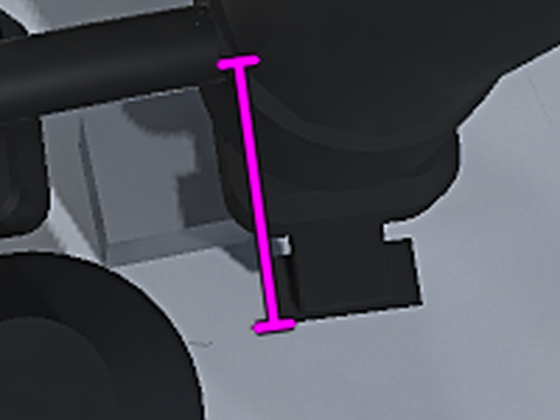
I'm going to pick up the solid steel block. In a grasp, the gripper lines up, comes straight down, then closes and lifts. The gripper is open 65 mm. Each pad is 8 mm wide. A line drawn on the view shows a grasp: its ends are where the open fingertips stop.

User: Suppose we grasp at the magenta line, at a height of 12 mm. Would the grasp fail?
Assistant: No
